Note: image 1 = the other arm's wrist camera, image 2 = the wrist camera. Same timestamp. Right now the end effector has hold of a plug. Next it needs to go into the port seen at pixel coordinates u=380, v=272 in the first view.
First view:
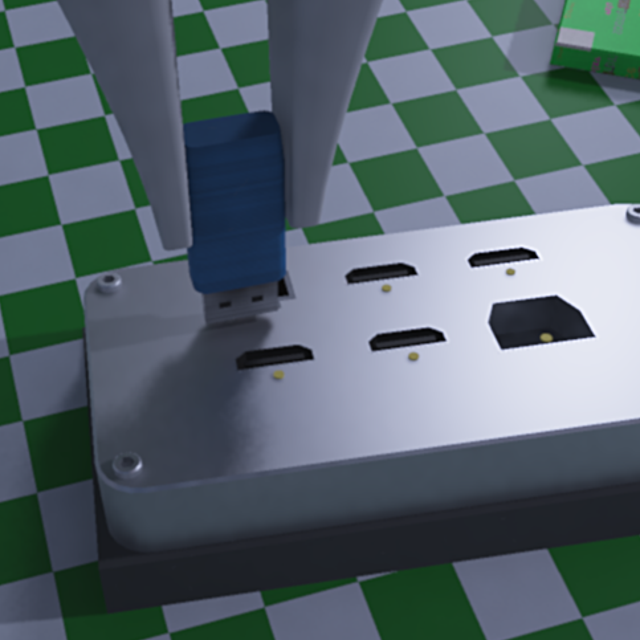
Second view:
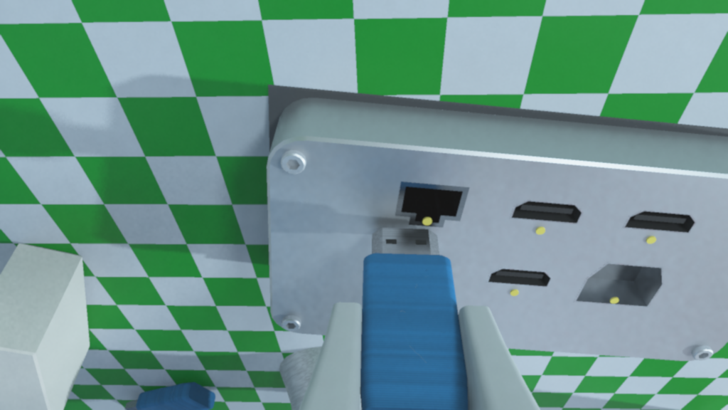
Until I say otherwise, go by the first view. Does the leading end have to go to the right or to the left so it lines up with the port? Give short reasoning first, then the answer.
Leading end at [239, 310], port at [380, 272]
Gap along the axis ≈ 1.9 mm
Pushed straight in, it lands at [240, 318]
Its miss has a component of 140.3 px to the left
Scale that way ≈ 5.12 px/mm
Offset = 140.3 / 5.12 = 27.4 mm
=> right

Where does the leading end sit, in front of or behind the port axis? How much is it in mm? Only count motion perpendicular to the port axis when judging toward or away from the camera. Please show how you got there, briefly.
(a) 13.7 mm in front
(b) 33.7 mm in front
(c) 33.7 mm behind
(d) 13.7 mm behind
The first view: leading end at [239, 310], port at [380, 272]
The second view: leading end at [404, 235], port at [547, 211]
Let g be the gap along the axis, d the offset away from the first view's camera, and s the offset to the right in the first view
s ≈ -27.4 mm
In the first view it looks -8.2 mm out along the axis: 0.79 g + 0.61 d + 0.05 s = -8.2
In the second view it looks -5.8 mm out along the axis: 0.68 g - 0.52 d + 0.52 s = -5.8
Solving: g = 1.9 mm, d = -13.7 mm
=> a

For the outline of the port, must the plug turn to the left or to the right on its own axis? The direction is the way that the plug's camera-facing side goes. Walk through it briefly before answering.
Across its leading end, its midline runs from [203, 317] to [275, 304]
Matched to the port, that would run from [203, 315] to [275, 305]
So it's rolled about 4° to the right
=> left

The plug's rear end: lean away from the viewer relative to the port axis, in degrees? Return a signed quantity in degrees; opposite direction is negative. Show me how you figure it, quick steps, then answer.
If it were straight, the plug would be seen about 50° from end-on
It's seen about 47° from end-on
Its rear end leans 50 - 47 = 3° toward the viewer, so its leading end points away from the viewer
=> -3
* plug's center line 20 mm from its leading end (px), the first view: [235, 228]
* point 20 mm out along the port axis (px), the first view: [384, 188]
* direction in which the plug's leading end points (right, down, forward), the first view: [0.05, 0.70, 0.71]
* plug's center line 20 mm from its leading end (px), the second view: [408, 310]
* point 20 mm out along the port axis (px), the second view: [576, 282]
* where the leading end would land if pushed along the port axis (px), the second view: [404, 229]
